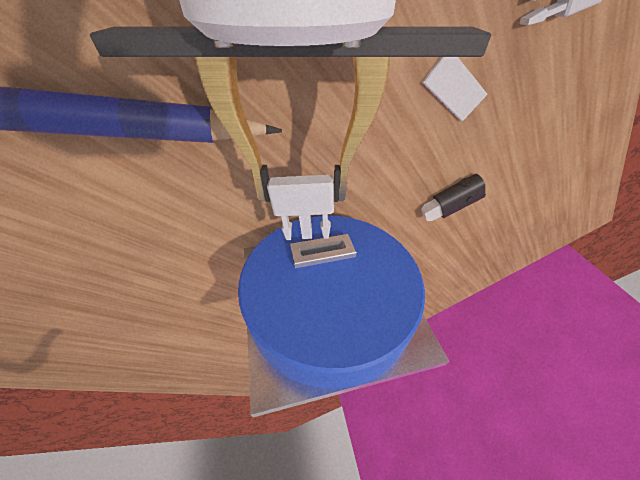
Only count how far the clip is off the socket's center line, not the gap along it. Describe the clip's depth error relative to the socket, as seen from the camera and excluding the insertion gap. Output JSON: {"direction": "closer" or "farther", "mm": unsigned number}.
{"direction": "closer", "mm": 2.1}
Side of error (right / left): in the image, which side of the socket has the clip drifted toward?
Left
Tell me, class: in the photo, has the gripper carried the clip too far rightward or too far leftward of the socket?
It has carried it too far leftward.
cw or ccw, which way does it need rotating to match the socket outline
ccw
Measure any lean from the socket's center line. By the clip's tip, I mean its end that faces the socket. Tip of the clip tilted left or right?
Right
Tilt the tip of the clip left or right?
Left
